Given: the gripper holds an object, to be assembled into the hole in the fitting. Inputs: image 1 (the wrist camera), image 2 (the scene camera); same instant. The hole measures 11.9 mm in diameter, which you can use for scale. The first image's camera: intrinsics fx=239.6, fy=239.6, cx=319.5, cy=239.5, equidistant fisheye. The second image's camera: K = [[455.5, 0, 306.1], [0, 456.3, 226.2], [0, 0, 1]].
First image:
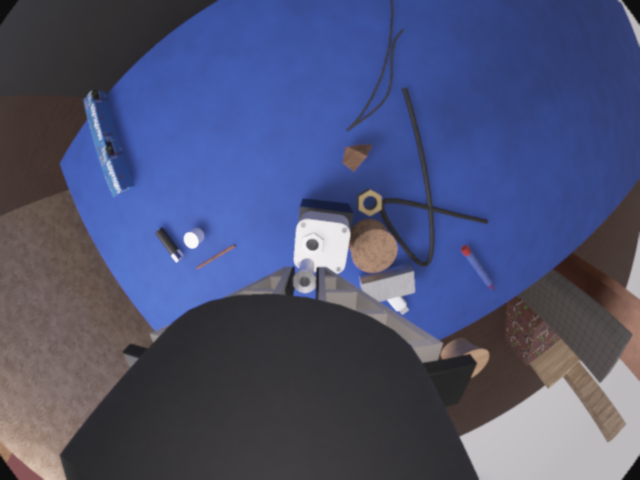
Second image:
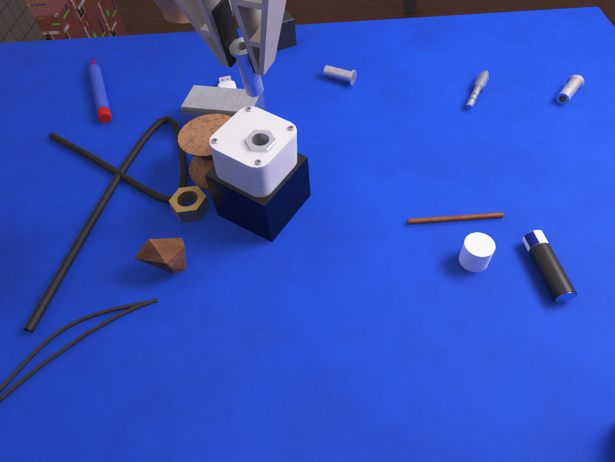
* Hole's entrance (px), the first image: [312, 244]
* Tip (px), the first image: [307, 264]
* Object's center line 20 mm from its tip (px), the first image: [305, 275]
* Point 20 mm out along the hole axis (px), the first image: [309, 254]
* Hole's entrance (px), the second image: [260, 139]
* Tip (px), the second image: [254, 90]
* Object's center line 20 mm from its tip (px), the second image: [247, 62]
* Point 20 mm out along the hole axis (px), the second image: [257, 115]
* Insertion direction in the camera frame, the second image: [-0.01, 0.58, 0.81]
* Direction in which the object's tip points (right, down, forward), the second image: [0.12, 0.51, 0.85]
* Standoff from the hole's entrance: 39 mm
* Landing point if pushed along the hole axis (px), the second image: [259, 139]
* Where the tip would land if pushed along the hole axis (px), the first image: [312, 244]
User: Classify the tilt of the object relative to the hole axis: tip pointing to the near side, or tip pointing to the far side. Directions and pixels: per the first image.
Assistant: Far side
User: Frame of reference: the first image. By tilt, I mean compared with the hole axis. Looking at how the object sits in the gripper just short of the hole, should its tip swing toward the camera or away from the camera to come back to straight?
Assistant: Its tip should swing 8.2° toward the camera.
